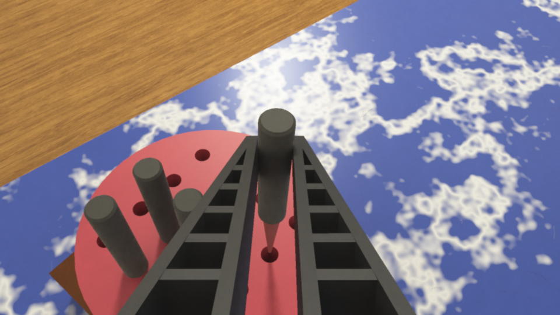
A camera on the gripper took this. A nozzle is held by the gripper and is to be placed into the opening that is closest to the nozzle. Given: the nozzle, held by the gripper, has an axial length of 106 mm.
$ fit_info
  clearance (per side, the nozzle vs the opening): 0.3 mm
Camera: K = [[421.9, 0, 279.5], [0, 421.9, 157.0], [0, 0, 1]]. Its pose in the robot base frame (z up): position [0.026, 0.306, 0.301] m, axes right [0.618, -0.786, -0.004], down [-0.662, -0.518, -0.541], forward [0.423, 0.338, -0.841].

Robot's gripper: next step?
It's lined up and straight, so push it straight in.
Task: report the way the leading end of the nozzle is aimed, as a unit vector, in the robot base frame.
[-0.08, 0.00, -1.00]
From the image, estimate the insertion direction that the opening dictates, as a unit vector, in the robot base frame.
[-0.07, 0.00, -1.00]
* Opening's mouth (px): (269, 254)
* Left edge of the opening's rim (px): (260, 253)
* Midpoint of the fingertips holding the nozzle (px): (275, 153)
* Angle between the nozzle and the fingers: 63 degrees
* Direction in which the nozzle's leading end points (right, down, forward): [-0.04, 0.59, 0.81]
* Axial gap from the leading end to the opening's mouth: 0.0036 m
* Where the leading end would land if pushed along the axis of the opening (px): (269, 253)
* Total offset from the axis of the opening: 0.0002 m
